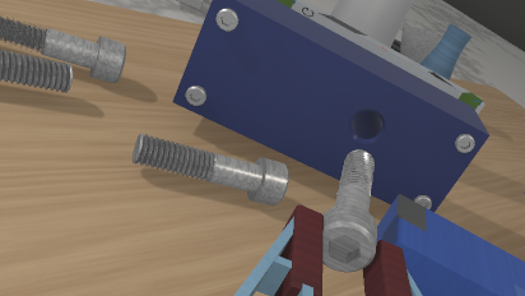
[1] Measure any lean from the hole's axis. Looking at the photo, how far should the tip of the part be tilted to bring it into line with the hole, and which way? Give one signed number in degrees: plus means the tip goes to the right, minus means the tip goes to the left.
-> -6°
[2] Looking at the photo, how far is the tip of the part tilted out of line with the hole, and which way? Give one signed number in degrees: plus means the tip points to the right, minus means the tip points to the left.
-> 6°
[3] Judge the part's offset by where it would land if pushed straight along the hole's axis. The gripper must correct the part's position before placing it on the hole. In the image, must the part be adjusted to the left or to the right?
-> To the right
